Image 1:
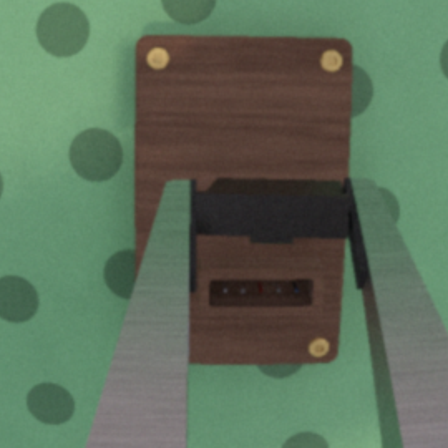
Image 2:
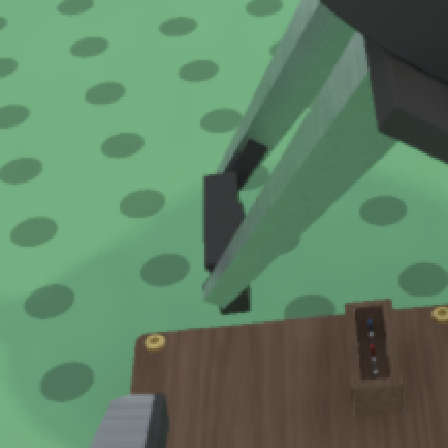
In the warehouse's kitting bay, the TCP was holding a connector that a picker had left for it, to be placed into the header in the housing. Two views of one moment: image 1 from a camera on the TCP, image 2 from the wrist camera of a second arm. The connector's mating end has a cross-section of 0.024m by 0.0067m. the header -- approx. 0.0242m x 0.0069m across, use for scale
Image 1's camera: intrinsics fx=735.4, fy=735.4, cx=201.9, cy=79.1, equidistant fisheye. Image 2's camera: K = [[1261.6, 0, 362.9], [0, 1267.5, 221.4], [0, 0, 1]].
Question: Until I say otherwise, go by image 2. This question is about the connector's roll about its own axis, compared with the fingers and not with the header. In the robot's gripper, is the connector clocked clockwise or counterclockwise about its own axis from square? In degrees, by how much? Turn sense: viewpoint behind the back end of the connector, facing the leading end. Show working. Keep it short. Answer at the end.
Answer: Across its leading end, its midline runs from (219,273) to (249,270)
Square in the fingers, that would run from (219,273) to (249,269)
So it's rolled about 0°
Final answer: 0 deg
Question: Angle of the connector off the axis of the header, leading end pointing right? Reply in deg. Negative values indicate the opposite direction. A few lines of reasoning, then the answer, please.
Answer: Leading end at (234,271)
10 mm back along its center line: (227,242)
If it were straight, that would be at (228,237)
The difference has a component of 1.9 px left
At about 4.63 px/mm, that's 1.9 / 4.63 = 0.4 mm
Its back end leans asin(0.4 / 10) = 2° that way, so its leading end points right
Final answer: 2
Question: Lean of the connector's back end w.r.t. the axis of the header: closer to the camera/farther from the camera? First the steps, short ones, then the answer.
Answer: If it were straight, the connector would be seen about 49° from end-on
It's seen about 41° from end-on
Its back end leans 49 - 41 = 8° closer to the camera, so its leading end points farther from the camera
Final answer: Closer
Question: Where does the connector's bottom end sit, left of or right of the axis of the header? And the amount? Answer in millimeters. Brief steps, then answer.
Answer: Leading end at (234,271), header at (372,341)
Gap along the axis ≈ 25.3 mm
Pushed straight in, it lands at (249,352)
Its miss has a component of 123.2 px left
Scale that way ≈ 4.26 px/mm
Offset = 123.2 / 4.26 = 28.9 mm
Final answer: Left, 28.9 mm
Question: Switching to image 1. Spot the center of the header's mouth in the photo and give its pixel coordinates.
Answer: (261,293)
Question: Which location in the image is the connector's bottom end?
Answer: (278,196)
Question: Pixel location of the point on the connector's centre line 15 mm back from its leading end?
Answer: (273,212)
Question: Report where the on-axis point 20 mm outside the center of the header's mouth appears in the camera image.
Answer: (268,326)
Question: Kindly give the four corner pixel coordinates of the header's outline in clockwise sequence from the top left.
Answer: (209,279), (313,278), (312,306), (209,306)
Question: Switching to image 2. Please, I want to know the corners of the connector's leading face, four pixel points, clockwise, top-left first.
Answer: (219,233), (248,229), (251,312), (220,316)
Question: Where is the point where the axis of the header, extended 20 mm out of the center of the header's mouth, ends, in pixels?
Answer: (366,277)
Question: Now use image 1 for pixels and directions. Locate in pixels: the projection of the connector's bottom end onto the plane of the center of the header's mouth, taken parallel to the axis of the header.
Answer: (266,171)
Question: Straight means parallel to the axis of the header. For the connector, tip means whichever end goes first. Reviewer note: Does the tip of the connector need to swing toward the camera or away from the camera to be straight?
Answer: The tip needs to swing 5° toward the camera.
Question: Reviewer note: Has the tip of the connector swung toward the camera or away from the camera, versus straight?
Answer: The tip has swung 5° away from the camera.
